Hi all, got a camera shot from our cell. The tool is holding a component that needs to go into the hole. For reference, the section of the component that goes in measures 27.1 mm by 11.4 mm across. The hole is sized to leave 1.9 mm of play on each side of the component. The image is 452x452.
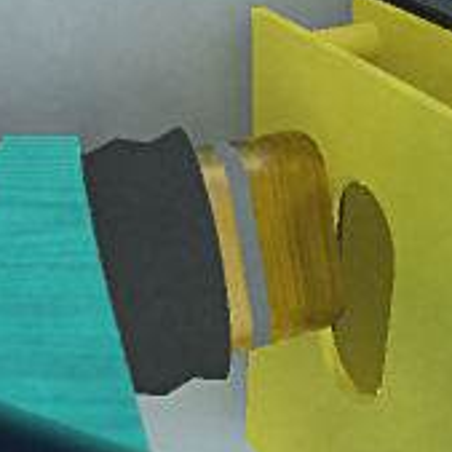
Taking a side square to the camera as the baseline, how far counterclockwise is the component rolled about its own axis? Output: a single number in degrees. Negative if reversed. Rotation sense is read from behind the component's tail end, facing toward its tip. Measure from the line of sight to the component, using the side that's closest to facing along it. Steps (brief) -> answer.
Across its tip, its midline runs from (301, 133) to (331, 319)
Square to the camera, that would run from (294, 135) to (338, 320)
So it's rolled about 9° clockwise
Final answer: -9
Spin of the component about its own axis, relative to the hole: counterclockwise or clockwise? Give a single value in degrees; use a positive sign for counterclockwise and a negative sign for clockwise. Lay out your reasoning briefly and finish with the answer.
Across its tip, its midline runs from (301, 133) to (331, 319)
Matched to the hole, that would run from (319, 140) to (313, 306)
So it's rolled about 23° counterclockwise
Final answer: 23
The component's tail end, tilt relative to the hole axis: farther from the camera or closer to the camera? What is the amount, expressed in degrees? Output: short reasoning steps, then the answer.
If it were straight, the component would be seen about 63° from end-on
It's seen about 65° from end-on
Its tail end leans 65 - 63 = 2° farther from the camera, so its tip points closer to the camera
Final answer: 2° farther
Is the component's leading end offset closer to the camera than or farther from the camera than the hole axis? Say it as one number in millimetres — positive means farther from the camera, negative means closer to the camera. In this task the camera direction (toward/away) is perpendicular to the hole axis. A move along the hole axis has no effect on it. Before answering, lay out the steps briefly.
Tip at (317, 227), hole at (353, 294)
Gap along the axis ≈ 0.3 mm
Pushed straight in, it lands at (319, 227)
Its miss has a component of 15.8 px farther from the camera
Scale that way ≈ 3.54 px/mm
Offset = 15.8 / 3.54 = 4.5 mm
Final answer: 4.5
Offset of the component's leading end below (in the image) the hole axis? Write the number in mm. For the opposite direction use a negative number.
-9.8
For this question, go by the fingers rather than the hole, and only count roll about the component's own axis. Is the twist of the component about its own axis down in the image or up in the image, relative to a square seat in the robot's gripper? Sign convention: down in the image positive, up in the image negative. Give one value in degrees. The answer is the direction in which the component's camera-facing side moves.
-30
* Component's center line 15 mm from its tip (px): (213, 252)
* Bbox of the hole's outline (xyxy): [320, 183, 390, 399]
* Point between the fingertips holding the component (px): (48, 263)
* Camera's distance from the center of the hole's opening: 12.5 cm
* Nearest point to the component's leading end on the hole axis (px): (350, 295)
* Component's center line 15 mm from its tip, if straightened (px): (214, 252)
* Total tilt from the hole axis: 2°
